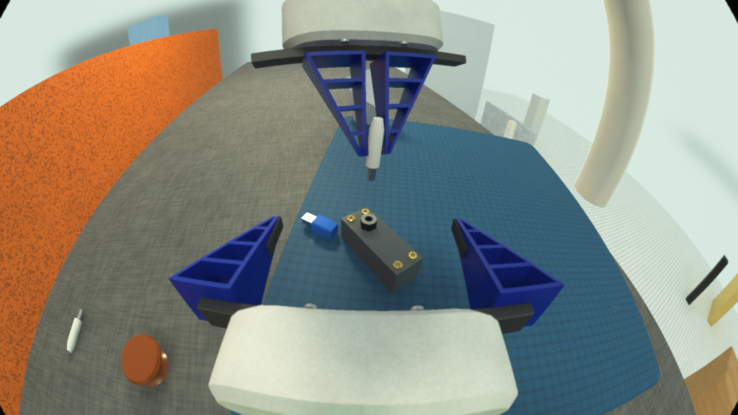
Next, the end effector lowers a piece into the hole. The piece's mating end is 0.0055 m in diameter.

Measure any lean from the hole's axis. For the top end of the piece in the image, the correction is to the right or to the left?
left
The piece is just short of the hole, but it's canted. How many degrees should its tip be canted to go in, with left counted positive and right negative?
-2°
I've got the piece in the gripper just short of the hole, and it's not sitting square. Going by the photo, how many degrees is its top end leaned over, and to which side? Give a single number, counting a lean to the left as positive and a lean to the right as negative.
-2°
